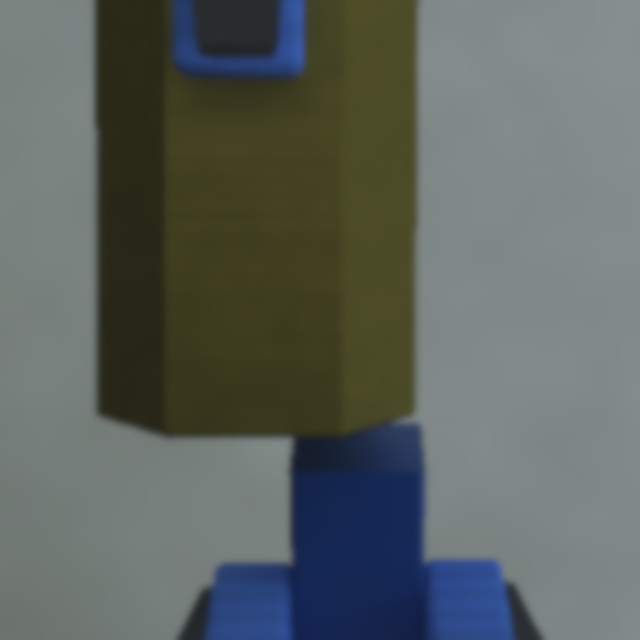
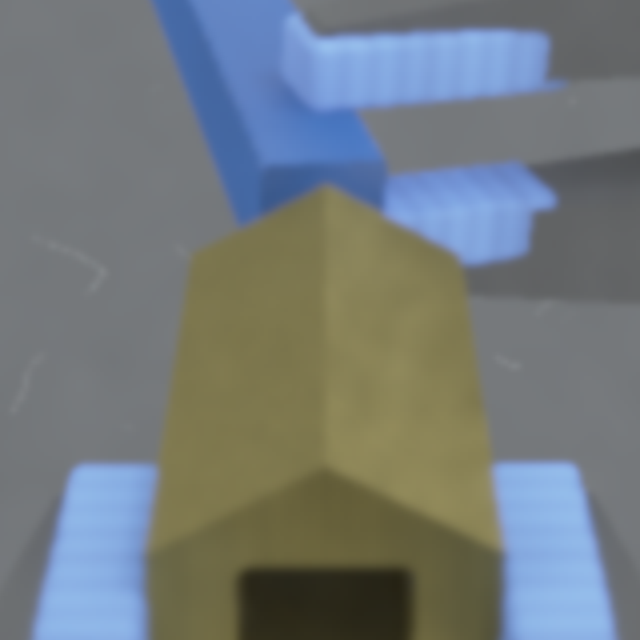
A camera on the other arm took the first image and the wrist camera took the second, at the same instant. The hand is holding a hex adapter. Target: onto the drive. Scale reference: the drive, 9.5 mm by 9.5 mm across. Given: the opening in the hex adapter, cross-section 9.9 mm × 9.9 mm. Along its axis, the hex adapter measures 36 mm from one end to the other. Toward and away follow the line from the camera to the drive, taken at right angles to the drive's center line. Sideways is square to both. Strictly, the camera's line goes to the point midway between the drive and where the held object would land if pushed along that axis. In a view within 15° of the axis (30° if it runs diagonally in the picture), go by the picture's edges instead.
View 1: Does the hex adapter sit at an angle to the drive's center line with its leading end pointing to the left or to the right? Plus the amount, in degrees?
1 degree left

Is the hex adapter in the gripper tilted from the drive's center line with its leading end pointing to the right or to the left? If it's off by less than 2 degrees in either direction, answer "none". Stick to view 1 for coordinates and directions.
none

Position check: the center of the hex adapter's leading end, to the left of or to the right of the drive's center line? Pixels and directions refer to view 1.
left

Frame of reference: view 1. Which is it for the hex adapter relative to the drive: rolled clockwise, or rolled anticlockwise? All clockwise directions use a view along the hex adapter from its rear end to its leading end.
anticlockwise

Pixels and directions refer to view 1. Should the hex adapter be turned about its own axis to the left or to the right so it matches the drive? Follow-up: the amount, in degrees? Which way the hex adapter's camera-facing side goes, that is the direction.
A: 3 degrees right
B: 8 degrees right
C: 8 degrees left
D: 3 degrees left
D

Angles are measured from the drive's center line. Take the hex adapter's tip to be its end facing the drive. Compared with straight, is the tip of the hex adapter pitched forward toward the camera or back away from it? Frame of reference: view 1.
The tip is pitched forward toward the camera.

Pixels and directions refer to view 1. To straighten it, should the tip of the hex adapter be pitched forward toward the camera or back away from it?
The tip should be pitched back away from the camera.

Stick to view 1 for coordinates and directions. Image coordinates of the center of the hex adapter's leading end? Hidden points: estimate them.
[256, 417]

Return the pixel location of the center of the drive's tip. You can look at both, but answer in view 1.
[357, 446]

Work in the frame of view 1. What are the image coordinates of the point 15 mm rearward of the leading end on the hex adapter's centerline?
[257, 207]

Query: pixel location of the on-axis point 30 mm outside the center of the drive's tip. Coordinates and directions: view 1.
[353, 26]

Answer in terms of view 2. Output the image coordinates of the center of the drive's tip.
[322, 220]

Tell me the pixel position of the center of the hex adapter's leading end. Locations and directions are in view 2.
[326, 320]

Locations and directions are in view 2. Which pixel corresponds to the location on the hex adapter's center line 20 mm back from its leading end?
[325, 472]

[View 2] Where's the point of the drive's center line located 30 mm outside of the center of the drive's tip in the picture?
[431, 446]

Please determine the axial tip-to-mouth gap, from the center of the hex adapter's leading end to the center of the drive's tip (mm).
2

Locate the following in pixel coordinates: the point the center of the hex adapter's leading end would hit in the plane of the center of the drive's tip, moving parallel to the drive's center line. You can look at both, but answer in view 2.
[319, 305]

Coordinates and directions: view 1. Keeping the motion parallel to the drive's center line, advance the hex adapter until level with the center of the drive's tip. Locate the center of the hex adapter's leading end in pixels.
[257, 447]
